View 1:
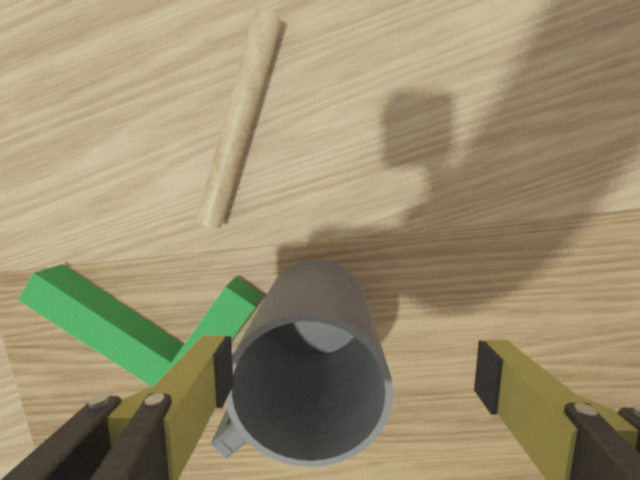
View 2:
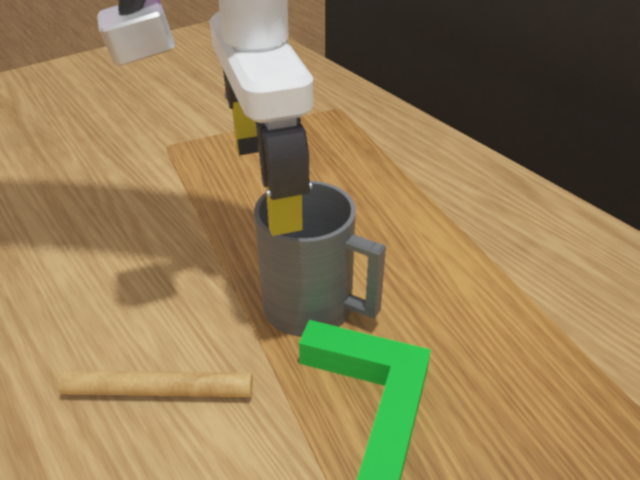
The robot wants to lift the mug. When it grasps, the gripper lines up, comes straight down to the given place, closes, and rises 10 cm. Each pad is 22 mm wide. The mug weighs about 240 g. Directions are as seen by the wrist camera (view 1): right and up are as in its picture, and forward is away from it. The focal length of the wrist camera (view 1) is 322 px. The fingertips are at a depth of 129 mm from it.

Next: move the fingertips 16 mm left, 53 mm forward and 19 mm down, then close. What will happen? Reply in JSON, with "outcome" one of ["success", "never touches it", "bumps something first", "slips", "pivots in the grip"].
{"outcome": "success"}

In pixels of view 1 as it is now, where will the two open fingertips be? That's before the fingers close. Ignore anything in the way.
[229, 359] and [400, 362]

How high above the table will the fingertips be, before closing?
68 mm
